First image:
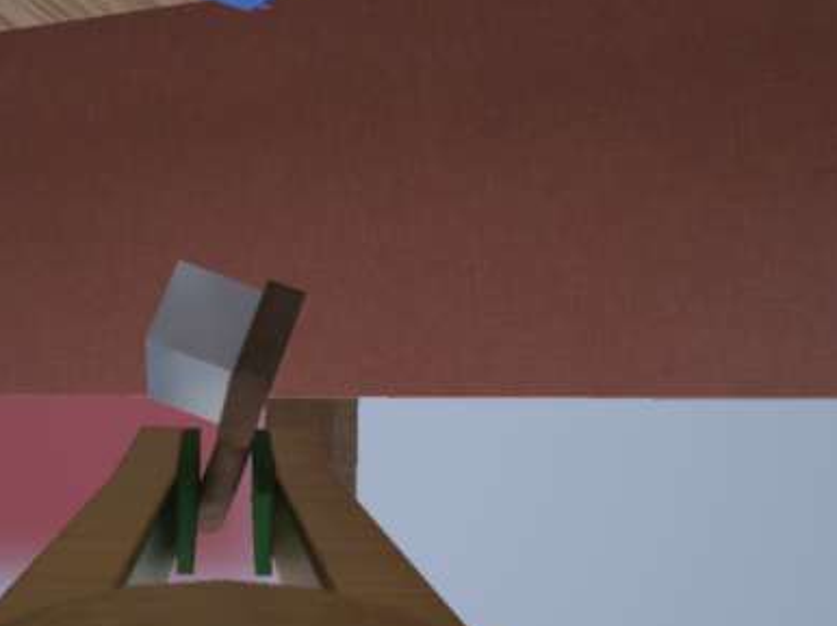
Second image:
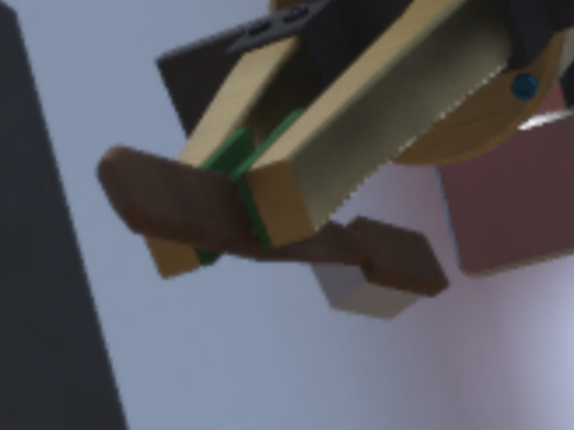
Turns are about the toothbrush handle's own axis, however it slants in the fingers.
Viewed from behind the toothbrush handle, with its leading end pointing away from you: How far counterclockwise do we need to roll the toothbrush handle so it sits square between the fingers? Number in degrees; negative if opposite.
+19

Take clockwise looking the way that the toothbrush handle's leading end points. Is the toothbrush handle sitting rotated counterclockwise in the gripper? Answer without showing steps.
No
